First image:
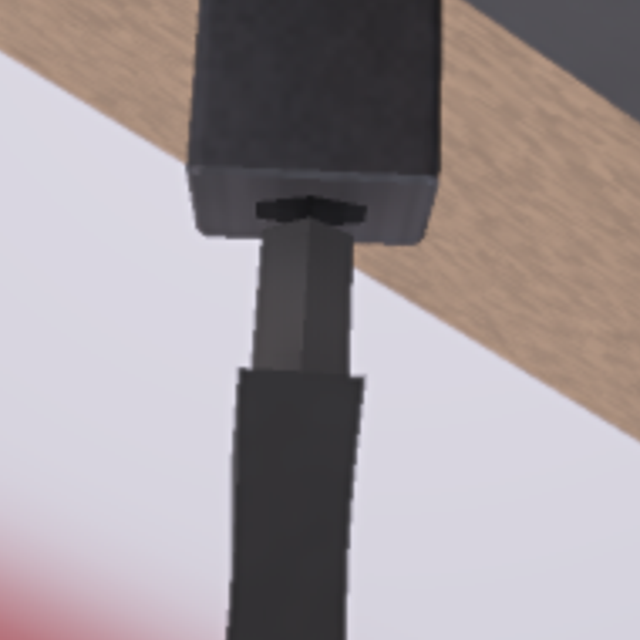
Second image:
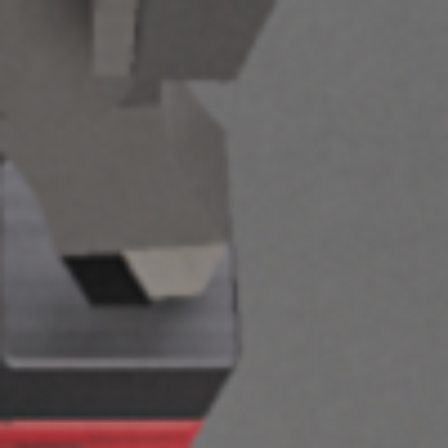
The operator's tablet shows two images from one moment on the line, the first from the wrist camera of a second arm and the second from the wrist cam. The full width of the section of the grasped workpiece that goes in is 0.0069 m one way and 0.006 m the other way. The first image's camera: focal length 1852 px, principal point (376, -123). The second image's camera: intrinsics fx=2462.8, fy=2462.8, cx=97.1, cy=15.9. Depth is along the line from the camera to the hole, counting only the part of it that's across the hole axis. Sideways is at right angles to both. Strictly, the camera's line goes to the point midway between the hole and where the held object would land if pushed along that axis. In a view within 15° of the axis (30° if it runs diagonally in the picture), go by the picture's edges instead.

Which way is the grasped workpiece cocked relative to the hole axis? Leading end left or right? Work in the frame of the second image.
right
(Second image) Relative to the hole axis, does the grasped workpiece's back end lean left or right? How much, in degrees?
17° left
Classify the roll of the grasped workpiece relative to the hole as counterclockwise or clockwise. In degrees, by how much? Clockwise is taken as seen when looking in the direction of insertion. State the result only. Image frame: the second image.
2° clockwise
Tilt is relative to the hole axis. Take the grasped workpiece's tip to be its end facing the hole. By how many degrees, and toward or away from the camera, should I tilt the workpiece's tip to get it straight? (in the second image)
8 degrees, toward the camera.
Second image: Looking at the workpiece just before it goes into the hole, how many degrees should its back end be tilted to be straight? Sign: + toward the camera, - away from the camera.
-8°
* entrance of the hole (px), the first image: (311, 212)
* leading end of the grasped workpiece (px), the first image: (306, 245)
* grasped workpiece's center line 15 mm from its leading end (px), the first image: (293, 463)
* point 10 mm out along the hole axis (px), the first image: (303, 373)
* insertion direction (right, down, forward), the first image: [0.03, -0.91, 0.42]
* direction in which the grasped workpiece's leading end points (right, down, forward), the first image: [0.02, -0.72, 0.70]
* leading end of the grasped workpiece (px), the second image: (176, 255)
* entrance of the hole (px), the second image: (118, 258)
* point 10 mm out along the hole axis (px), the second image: (138, 204)
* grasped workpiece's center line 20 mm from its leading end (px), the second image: (116, 149)
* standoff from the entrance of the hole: 0.12 cm
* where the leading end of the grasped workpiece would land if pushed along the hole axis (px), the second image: (173, 261)
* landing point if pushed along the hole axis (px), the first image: (307, 227)
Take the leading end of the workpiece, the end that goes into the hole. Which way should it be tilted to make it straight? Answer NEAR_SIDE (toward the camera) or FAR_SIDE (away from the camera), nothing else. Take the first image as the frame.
NEAR_SIDE
